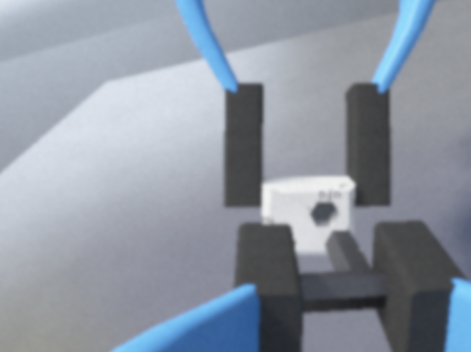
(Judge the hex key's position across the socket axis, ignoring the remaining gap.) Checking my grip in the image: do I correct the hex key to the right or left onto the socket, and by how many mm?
Left, 1 mm
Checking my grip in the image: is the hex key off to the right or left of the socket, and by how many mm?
Right, 1 mm
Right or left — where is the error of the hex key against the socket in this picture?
Right
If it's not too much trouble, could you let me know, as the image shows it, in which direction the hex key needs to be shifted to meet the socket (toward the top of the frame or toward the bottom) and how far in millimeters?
Toward the top of the frame, 1 mm
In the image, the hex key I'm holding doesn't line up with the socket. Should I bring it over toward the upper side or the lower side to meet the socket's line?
upper
